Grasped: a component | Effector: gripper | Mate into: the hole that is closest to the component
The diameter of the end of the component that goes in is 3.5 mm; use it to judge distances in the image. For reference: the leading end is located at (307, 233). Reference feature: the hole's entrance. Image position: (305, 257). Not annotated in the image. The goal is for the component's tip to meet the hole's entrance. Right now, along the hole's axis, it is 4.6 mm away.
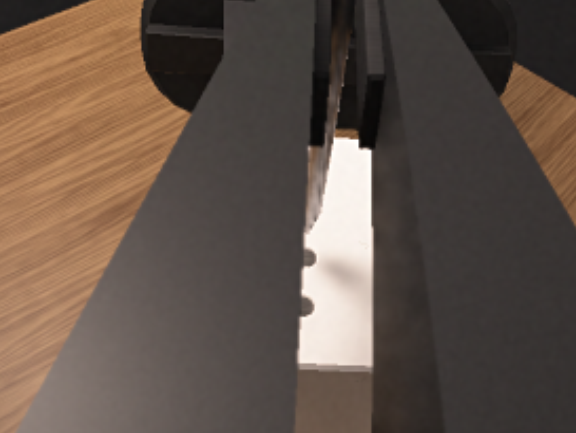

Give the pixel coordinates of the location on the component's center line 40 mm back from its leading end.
(339, 24)

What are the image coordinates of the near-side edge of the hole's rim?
(304, 266)

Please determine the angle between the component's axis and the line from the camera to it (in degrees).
50°

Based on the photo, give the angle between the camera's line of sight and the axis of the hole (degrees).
36°

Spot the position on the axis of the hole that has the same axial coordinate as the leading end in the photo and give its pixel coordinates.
(306, 241)

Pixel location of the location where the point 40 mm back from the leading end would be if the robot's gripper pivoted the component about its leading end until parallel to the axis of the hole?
(321, 52)

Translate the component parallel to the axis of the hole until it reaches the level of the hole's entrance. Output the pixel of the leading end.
(306, 249)

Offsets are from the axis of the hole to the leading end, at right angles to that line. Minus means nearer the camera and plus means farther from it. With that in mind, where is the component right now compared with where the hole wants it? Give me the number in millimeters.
+1.8 mm

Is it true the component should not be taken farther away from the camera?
Yes

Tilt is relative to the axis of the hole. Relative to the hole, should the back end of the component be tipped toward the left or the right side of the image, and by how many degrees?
Toward the left side, 4 degrees

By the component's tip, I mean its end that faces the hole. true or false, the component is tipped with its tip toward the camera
true

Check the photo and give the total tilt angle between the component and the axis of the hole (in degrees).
12°
